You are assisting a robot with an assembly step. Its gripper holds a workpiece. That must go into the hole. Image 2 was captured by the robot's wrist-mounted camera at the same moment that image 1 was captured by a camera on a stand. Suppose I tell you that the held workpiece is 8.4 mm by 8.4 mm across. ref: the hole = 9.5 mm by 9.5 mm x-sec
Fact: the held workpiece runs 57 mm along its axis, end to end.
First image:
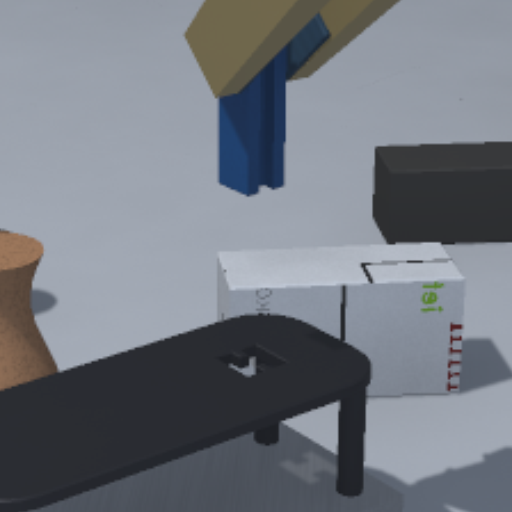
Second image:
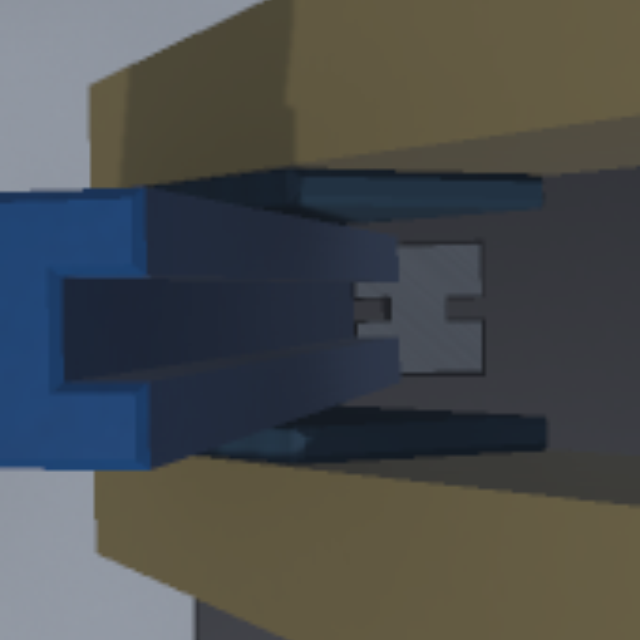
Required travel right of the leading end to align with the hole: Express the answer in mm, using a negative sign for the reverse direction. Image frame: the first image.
0.5

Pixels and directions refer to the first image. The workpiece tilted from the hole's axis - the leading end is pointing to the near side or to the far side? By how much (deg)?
0 degrees
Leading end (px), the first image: (251,185)
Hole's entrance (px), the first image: (251,359)
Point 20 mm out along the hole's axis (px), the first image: (253,260)
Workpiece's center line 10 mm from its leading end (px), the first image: (251,133)
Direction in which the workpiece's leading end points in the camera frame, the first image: [0.03, 0.93, 0.36]
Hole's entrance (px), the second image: (415,309)
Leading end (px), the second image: (326,310)
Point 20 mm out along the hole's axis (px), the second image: (376,309)
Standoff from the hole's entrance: 34.2 mm
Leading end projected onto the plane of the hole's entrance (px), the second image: (404,308)
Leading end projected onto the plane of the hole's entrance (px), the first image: (249,358)

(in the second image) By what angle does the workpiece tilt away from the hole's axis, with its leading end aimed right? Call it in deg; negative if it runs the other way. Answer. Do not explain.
0
